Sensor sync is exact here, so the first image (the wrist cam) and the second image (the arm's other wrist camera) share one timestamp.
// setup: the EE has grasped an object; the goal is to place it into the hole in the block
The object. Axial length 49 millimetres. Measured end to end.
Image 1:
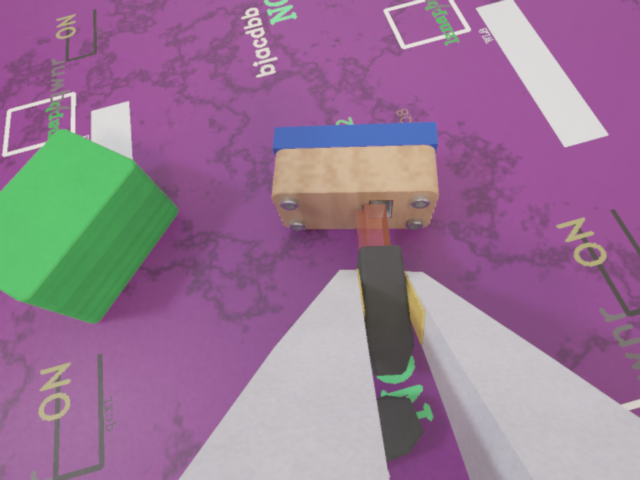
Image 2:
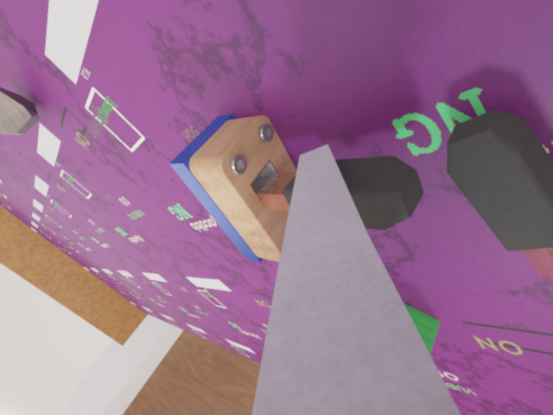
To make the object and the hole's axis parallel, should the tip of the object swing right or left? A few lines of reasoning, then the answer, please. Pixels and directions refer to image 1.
Tip at (373, 213)
30 mm back along its center line: (382, 303)
If it were straight, that would be at (374, 304)
The difference has a component of 8.2 px right
At about 3.46 px/mm, that's 8.2 / 3.46 = 2.4 mm
Its back end leans asin(2.4 / 30) = 5° that way, so its tip points left
Answer: right
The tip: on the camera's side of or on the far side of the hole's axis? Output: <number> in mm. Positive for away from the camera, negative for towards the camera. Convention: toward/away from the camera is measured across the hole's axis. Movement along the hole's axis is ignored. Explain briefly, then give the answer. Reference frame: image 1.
Image 1: tip at (373, 213), hole at (380, 209)
Image 2: tip at (270, 190), hole at (265, 180)
Let g be the gap along the axis, d the offset away from image 1's camera, and s the offset to the right in image 1
s ≈ -2.4 mm
In image 1 it looks 1.1 mm out along the axis: 0.89 g + 0.46 d = 1.1
In image 2 it looks 3.3 mm across the axis (down is positive): -0.71 d - 0.7 s = 3.3
Solving: g = 2.4 mm, d = -2.3 mm
Answer: -2.3
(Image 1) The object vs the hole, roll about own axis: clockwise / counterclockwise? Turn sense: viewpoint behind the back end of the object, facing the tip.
clockwise
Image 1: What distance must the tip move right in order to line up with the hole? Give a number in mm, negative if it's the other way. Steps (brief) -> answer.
Tip at (373, 213), hole at (380, 209)
Gap along the axis ≈ 2.4 mm
Pushed straight in, it lands at (373, 206)
Its miss has a component of 7.4 px left
Scale that way ≈ 3.07 px/mm
Offset = 7.4 / 3.07 = 2.4 mm
Answer: 2.4
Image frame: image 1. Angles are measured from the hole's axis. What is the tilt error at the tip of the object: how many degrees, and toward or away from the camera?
2° away from the camera
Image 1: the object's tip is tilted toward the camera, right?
no
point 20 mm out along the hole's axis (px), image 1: (381, 266)
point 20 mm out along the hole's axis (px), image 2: (312, 181)
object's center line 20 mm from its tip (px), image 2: (315, 191)
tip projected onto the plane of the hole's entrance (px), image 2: (265, 190)
